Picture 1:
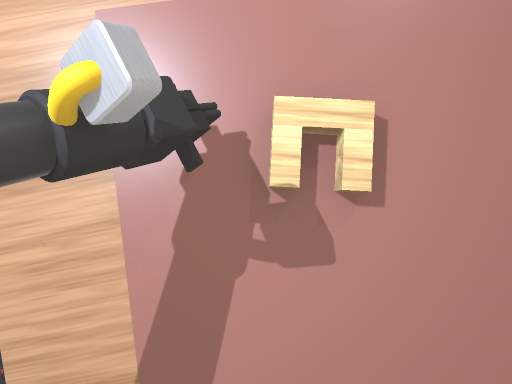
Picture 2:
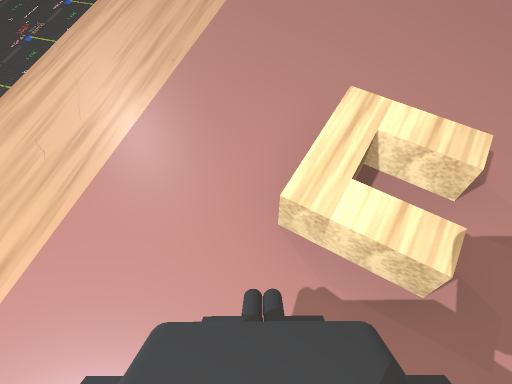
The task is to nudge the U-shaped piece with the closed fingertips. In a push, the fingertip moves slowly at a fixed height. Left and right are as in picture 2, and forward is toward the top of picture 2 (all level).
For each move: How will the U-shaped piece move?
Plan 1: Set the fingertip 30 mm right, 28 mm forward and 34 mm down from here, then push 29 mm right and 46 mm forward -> It slides along with almost no turn.
